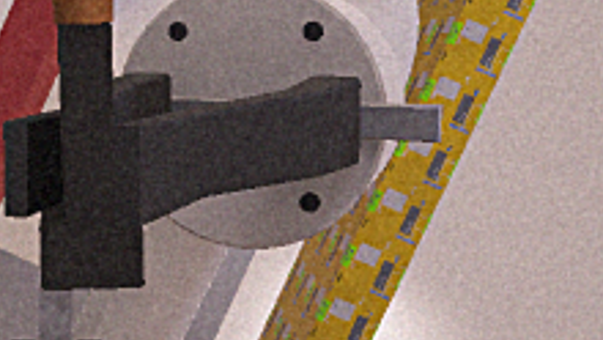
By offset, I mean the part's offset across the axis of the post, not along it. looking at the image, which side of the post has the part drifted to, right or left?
right

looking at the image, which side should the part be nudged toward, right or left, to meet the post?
left

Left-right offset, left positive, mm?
-5.6 mm

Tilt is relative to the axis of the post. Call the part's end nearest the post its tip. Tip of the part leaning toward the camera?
No

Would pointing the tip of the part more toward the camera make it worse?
No

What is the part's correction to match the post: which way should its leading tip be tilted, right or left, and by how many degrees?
Left, 2.0 degrees

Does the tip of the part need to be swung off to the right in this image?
No.
